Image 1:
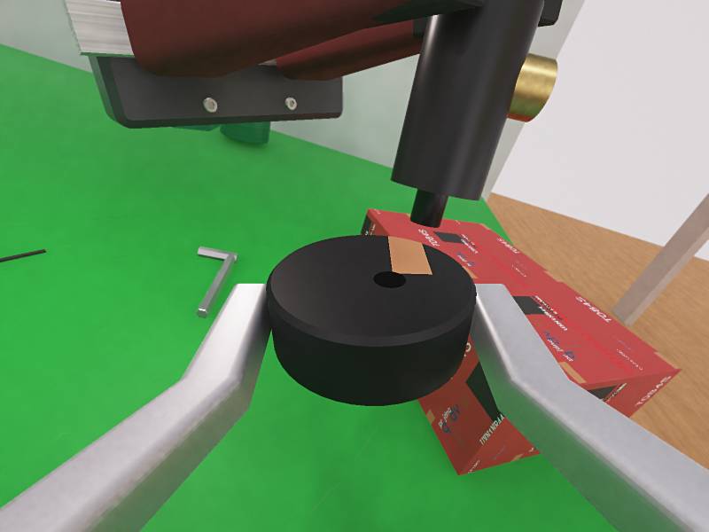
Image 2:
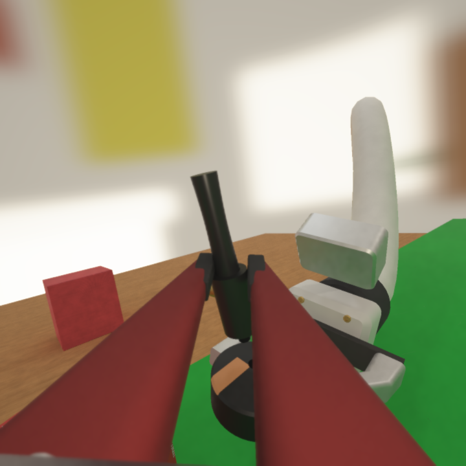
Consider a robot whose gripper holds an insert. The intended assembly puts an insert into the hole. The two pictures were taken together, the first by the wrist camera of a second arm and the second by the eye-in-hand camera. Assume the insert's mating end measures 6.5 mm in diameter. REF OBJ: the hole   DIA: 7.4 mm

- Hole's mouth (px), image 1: (389, 279)
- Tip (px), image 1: (424, 223)
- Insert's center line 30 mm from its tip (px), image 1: (469, 62)
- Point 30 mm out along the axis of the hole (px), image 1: (398, 138)
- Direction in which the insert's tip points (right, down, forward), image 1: [-0.20, 0.92, 0.33]
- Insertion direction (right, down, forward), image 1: [-0.01, 0.88, 0.47]
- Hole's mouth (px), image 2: (255, 364)
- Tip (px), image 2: (244, 338)
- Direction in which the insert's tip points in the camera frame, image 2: [0.21, 0.93, 0.31]
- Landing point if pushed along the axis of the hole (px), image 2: (243, 358)
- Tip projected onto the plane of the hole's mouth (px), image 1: (418, 276)
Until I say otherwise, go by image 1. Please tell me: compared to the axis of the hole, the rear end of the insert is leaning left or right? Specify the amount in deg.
Right, 10 degrees
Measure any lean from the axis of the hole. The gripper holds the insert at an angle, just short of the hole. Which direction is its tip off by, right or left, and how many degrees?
Left, 10 degrees
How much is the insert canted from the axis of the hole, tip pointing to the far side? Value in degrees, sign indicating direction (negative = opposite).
-10
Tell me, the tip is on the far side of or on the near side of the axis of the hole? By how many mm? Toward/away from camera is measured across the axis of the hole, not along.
Far side, 2.3 mm
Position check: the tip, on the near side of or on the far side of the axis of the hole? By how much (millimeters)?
Far side, 2.3 mm
